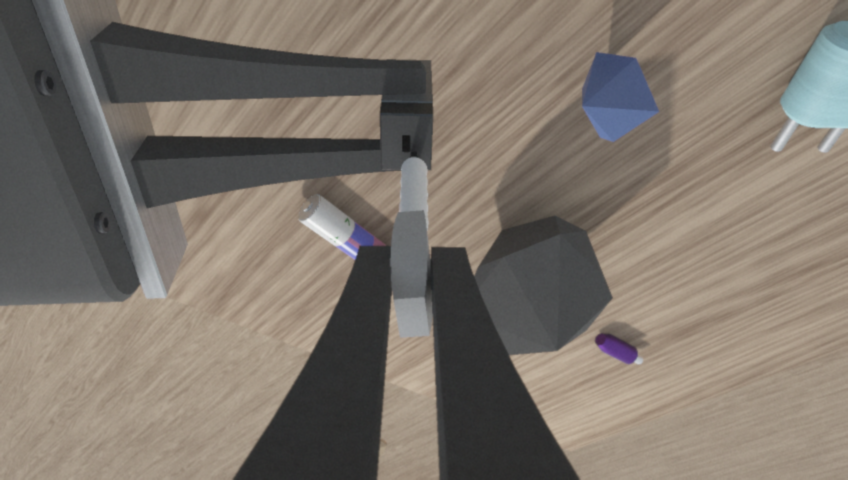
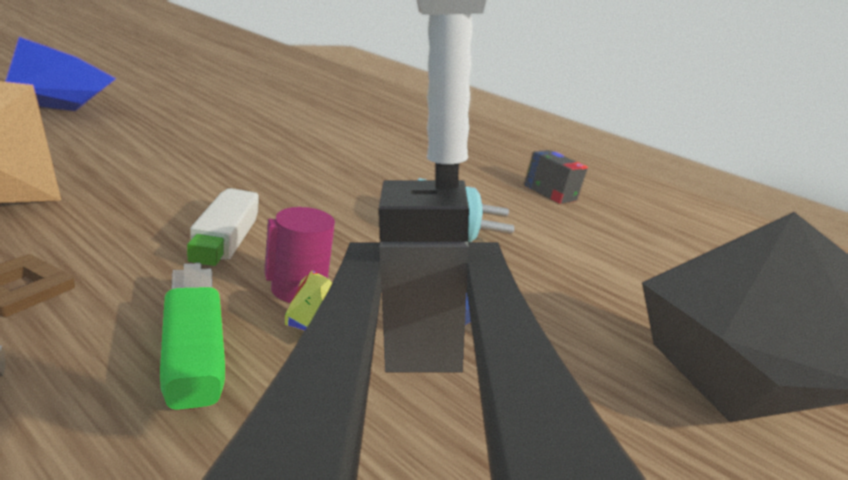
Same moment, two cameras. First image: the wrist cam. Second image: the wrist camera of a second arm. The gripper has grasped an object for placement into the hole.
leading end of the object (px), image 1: (414, 158)
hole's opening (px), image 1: (406, 143)
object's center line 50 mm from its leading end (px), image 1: (412, 310)
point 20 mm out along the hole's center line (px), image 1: (404, 190)
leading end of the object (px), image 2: (446, 186)
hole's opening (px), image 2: (423, 192)
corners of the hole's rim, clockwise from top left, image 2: (410, 189), (437, 189), (437, 194), (410, 194)
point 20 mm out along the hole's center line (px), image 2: (423, 70)
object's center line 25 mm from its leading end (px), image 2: (449, 32)
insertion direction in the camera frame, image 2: [0.00, 0.89, 0.46]
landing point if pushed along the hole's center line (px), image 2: (446, 187)
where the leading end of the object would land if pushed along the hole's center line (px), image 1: (414, 158)
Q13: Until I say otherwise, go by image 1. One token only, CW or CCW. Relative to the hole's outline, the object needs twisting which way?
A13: CW
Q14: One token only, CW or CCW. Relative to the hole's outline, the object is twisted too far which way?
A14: CCW
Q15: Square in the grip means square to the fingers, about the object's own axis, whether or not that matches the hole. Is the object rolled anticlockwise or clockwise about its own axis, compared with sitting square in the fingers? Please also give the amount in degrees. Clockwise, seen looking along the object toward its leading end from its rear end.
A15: anticlockwise, 6.9°
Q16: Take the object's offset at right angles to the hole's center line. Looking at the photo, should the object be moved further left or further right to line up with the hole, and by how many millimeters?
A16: Further left, 2.0 mm
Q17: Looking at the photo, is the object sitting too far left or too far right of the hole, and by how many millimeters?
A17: Too far right, 2.0 mm
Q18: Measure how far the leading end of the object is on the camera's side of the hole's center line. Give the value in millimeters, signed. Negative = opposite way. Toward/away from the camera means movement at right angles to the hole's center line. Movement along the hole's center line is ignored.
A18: -3.8
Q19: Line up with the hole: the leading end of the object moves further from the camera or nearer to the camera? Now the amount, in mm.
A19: nearer, 3.8 mm
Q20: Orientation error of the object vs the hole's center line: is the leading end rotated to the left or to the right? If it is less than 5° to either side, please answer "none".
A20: none
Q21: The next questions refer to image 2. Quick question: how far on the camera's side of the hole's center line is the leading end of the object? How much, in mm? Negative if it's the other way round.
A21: -2.1
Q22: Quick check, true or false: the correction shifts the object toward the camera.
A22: True
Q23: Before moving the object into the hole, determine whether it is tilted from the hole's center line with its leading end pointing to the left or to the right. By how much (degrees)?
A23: 0.0°
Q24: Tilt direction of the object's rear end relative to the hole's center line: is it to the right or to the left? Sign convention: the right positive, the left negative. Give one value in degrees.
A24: 0.0
